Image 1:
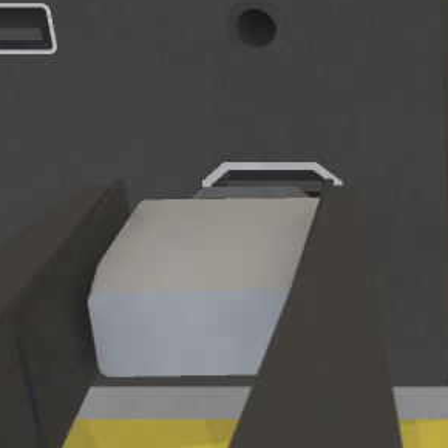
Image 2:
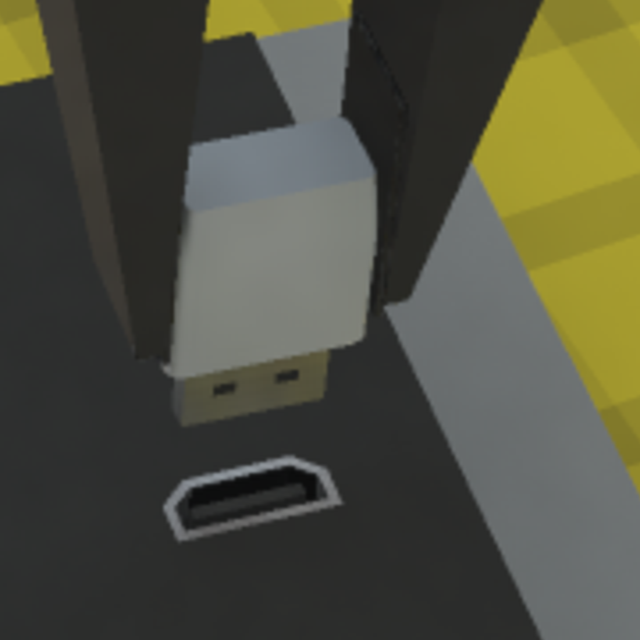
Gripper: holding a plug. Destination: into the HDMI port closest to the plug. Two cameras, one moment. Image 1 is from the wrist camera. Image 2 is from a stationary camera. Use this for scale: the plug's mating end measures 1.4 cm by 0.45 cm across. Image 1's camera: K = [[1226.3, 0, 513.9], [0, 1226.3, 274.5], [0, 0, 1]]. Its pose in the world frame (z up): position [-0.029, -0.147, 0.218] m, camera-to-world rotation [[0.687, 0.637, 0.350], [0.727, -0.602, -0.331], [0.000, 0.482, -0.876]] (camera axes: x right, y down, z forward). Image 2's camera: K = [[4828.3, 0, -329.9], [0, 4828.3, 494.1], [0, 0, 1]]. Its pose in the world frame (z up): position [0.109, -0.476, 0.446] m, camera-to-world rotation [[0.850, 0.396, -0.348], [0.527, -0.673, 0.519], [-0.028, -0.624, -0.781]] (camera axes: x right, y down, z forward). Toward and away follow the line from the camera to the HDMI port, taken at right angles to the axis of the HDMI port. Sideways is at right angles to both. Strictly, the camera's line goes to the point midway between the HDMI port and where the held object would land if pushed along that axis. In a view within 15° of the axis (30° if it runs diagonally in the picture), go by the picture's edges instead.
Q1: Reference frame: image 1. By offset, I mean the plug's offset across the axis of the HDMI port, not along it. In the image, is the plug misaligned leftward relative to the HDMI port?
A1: Yes
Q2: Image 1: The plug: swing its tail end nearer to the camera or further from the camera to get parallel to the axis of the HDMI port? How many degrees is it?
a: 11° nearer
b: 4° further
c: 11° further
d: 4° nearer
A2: b
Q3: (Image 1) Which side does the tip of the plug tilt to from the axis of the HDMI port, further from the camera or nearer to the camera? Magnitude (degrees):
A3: further, 4°
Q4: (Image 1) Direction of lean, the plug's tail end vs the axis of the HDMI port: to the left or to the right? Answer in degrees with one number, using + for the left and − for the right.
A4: 0
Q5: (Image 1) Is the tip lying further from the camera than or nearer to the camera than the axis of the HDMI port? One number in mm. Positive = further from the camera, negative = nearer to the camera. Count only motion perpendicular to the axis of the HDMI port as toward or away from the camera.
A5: -2.8
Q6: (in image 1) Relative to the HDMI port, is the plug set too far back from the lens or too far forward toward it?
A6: Too far forward toward the lens, 2.8 mm.
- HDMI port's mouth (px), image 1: (272, 188)
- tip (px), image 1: (251, 205)
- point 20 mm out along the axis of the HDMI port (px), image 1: (239, 270)
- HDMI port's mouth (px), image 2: (248, 495)
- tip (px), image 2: (244, 397)
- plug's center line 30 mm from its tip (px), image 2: (268, 164)
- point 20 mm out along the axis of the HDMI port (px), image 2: (262, 359)
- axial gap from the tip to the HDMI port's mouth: 11.0 mm
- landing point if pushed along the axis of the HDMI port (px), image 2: (236, 471)
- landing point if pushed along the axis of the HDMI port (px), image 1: (269, 164)
